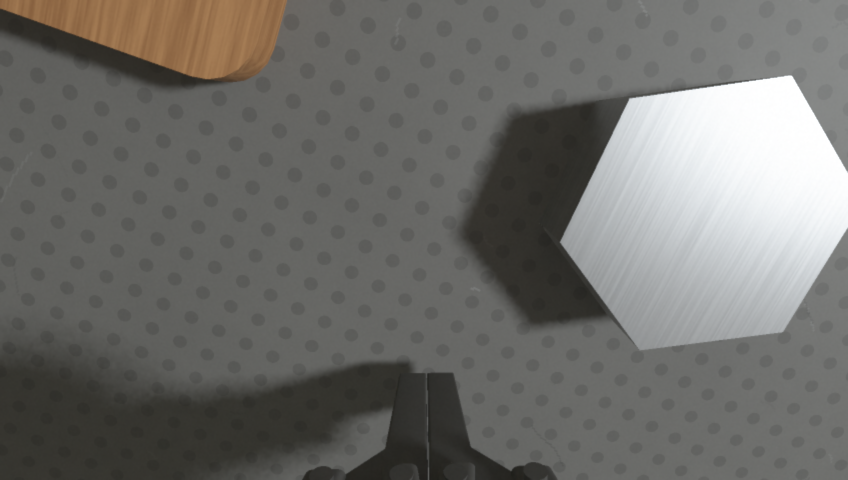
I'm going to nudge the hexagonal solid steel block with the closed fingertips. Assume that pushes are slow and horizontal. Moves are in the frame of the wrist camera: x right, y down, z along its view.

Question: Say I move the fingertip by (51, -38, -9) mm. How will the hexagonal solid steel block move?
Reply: It slides along with almost no turn.
